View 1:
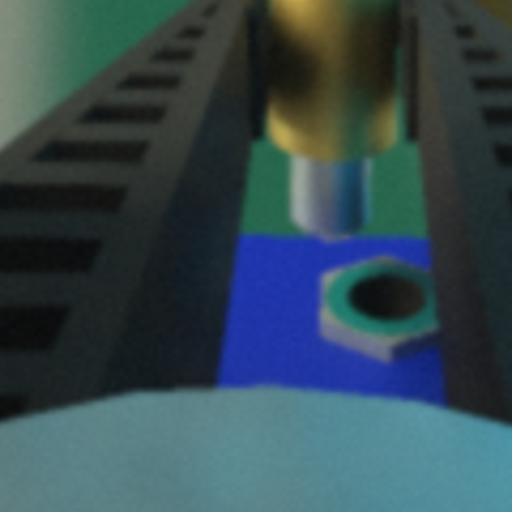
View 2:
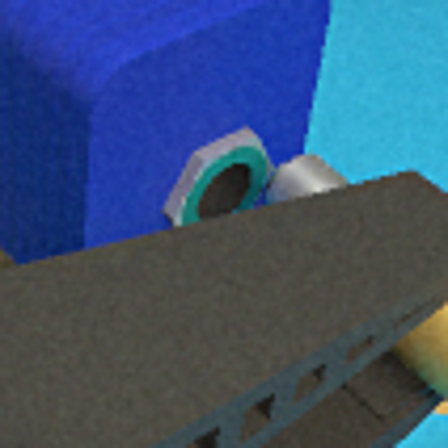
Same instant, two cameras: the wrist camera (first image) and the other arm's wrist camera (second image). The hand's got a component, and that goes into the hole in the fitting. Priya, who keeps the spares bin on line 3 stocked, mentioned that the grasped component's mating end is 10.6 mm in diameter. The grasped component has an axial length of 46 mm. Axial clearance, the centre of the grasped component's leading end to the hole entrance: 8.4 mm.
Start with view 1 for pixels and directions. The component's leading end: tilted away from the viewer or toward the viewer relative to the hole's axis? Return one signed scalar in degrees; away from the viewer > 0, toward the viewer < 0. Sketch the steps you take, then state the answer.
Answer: If it were straight, the component would be seen about 60° from end-on
It's seen about 60° from end-on
Its back end leans 60 - 60 = 0°
Answer: 0

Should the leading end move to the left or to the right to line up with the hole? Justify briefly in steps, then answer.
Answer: Leading end at (330, 225), hole at (386, 297)
Gap along the axis ≈ 8.4 mm
Pushed straight in, it lands at (331, 281)
Its miss has a component of 55.0 px to the left
Scale that way ≈ 7.26 px/mm
Offset = 55.0 / 7.26 = 7.6 mm
Answer: right

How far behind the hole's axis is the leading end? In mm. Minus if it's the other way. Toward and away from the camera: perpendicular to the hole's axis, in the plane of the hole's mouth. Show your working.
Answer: View 1: leading end at (330, 225), hole at (386, 297)
View 2: leading end at (286, 177), hole at (224, 193)
Let g be the gap along the axis, d the offset away from view 1's camera, and s the offset to the right in view 1
s ≈ -7.6 mm
In view 1 it looks 8.8 mm out along the axis: 0.84 g + 0.54 d + 0.01 s = 8.8
In view 2 it looks -7.5 mm across the axis (down is positive): -0.77 d + 0.64 s = -7.5
Solving: g = 8.4 mm, d = 3.4 mm
Answer: 3.4

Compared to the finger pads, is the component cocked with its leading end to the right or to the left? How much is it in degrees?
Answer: left, 3°

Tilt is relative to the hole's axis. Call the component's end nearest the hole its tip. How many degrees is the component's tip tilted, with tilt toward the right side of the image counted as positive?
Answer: -3°

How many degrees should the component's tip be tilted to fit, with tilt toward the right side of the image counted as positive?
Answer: 3°
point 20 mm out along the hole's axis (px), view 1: (384, 159)
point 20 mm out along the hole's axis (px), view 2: (316, 269)
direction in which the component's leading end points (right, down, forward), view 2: [-0.60, -0.62, 0.50]
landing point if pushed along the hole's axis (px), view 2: (247, 146)
